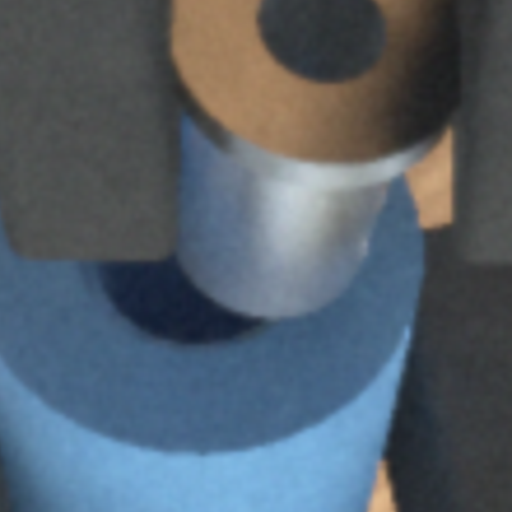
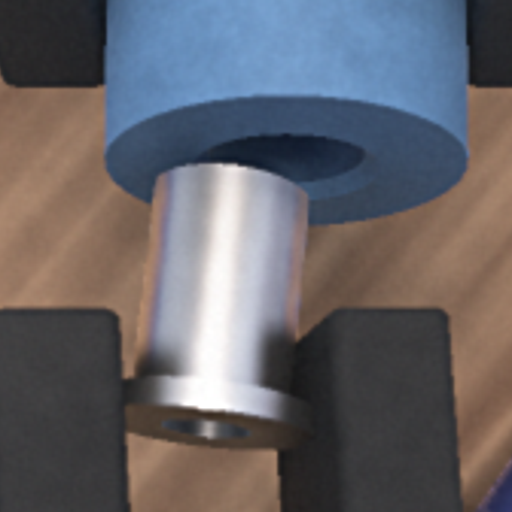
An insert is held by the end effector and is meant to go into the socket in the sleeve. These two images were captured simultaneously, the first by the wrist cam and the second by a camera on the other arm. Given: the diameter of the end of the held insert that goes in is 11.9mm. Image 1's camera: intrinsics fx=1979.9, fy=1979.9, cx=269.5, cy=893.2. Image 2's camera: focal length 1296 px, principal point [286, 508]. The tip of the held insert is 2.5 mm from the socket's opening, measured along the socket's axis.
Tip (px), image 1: [267, 227]
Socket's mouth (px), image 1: [194, 244]
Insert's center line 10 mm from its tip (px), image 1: [294, 125]
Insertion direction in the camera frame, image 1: [-0.05, 0.25, 0.97]
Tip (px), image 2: [232, 195]
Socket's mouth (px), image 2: [286, 170]
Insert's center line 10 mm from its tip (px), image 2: [218, 321]
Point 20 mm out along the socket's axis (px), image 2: [286, 423]
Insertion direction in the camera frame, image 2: [0.00, -1.00, 0.10]
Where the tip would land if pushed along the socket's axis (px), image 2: [232, 164]
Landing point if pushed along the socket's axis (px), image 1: [265, 251]
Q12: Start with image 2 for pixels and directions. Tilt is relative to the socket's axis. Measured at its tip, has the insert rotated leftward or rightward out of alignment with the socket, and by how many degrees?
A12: Rightward, 6°
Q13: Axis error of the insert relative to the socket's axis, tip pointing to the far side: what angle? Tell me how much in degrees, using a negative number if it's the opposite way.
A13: 2
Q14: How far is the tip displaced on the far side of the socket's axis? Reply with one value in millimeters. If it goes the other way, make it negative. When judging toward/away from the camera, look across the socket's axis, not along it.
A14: -1
